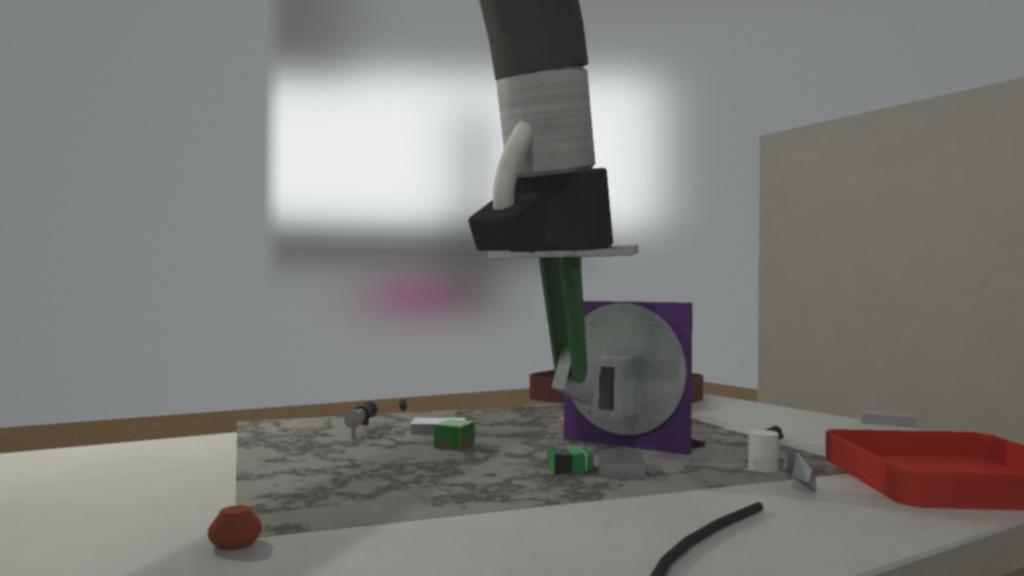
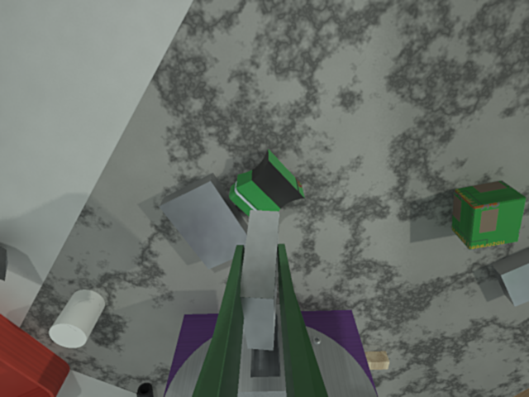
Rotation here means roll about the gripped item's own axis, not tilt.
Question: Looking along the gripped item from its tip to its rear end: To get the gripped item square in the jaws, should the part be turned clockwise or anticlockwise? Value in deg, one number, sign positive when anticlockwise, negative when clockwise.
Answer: -6

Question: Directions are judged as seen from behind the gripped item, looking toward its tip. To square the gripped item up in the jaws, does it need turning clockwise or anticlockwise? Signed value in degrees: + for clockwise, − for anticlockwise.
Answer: -6

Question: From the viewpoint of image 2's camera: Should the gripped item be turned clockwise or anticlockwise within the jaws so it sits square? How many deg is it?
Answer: anticlockwise, 6 degrees
